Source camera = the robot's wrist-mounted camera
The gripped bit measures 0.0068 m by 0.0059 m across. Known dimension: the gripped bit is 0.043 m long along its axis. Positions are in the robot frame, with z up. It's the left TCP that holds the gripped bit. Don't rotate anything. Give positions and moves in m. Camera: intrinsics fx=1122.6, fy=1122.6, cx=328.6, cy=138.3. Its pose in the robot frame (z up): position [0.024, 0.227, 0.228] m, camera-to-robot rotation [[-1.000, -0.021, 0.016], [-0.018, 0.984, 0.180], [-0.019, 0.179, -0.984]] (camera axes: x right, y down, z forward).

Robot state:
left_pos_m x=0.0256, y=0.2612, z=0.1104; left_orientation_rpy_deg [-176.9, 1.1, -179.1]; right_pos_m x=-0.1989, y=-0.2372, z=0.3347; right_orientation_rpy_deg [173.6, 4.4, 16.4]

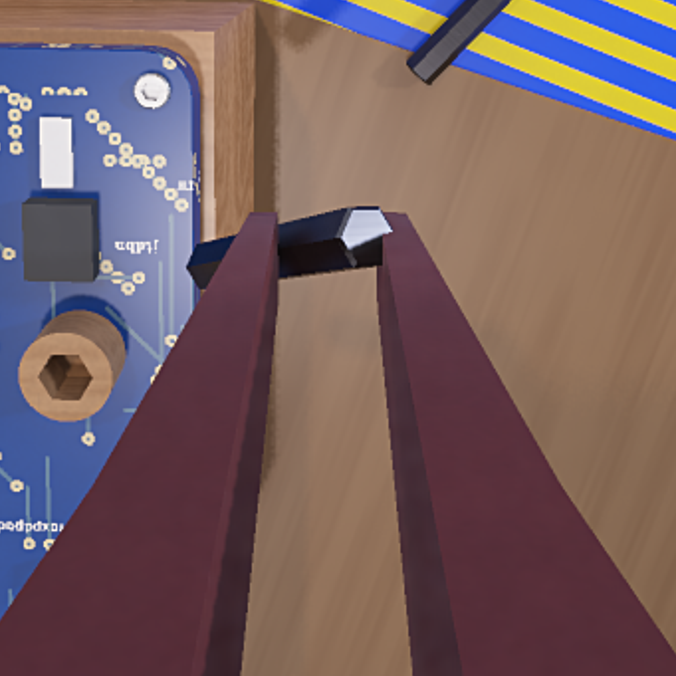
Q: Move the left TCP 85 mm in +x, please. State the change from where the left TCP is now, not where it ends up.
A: x=0.0850, y=0.0000, z=0.0000

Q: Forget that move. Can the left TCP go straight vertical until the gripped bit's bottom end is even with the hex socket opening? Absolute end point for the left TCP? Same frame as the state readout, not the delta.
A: x=0.0256, y=0.2612, z=0.1087
